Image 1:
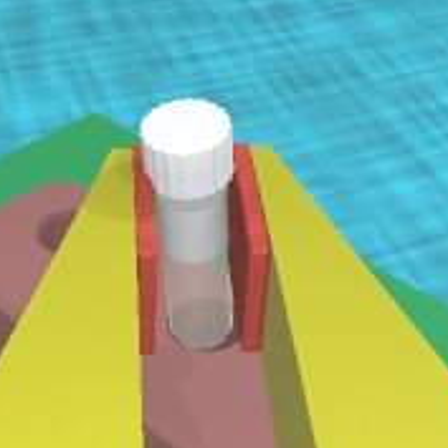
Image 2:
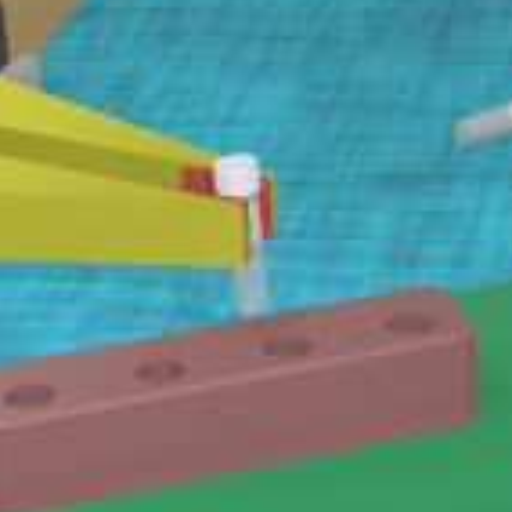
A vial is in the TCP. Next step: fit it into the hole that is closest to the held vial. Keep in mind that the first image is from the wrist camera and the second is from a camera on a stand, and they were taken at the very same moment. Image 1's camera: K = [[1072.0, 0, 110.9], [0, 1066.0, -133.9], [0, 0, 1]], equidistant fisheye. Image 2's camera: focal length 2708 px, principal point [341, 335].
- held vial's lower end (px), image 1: [201, 327]
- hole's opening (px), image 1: [207, 323]
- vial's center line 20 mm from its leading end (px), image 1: [194, 233]
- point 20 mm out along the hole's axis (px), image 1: [209, 227]
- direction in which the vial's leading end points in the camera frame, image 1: [0.10, 0.90, 0.41]
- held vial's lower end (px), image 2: [252, 307]
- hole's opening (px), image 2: [287, 346]
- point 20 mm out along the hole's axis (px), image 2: [282, 274]
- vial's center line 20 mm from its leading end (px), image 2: [243, 233]
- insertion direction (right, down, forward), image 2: [0.05, 0.89, 0.44]
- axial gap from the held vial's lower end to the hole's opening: 8.6 mm
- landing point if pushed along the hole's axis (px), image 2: [254, 338]
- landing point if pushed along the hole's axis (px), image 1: [200, 367]
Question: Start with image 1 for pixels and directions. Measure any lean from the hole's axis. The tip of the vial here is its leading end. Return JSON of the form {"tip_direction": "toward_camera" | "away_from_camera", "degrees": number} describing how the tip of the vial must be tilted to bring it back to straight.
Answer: {"tip_direction": "toward_camera", "degrees": 5}
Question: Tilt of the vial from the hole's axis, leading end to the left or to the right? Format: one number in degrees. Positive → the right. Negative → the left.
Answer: 3
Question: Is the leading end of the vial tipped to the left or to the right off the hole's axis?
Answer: right
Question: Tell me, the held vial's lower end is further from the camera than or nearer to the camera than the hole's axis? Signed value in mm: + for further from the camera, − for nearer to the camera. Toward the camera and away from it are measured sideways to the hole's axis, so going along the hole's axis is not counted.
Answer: -9.9
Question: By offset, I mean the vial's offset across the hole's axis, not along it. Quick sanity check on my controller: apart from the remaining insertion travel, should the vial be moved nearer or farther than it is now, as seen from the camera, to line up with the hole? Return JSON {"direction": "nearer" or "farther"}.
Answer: {"direction": "farther"}
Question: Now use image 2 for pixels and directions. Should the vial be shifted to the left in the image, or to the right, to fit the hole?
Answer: It should be shifted to the right.
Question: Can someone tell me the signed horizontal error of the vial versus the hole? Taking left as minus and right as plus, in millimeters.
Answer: -8.1 mm
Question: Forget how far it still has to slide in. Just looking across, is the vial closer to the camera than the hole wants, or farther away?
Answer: farther away
